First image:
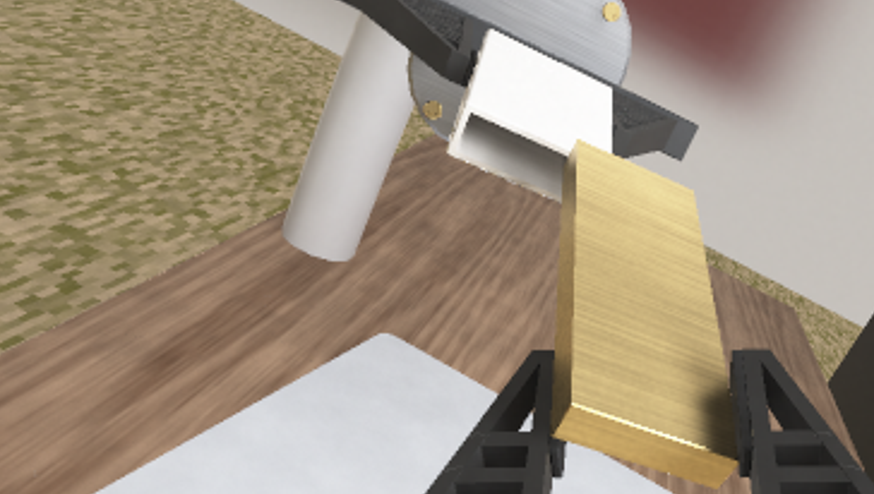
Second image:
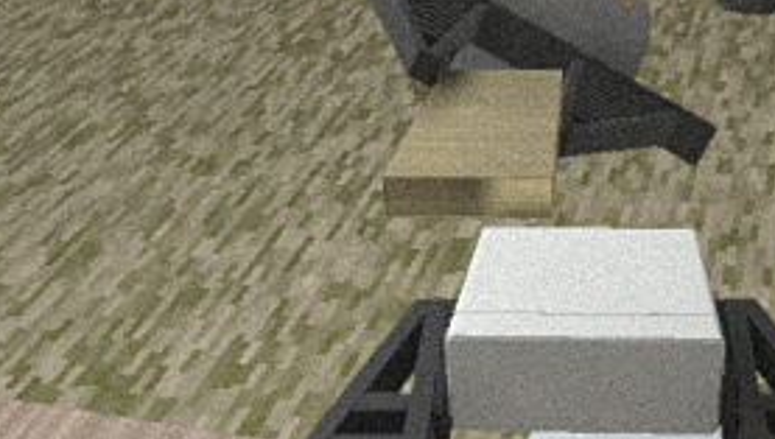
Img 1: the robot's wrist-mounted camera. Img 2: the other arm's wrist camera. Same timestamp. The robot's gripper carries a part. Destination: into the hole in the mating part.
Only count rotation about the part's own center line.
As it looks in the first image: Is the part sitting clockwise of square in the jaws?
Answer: yes
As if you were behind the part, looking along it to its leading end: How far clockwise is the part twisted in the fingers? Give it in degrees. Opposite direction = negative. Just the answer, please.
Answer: 28
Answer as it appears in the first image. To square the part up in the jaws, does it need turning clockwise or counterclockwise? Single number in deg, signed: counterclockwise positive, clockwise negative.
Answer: 28
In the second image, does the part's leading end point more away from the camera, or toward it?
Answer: toward
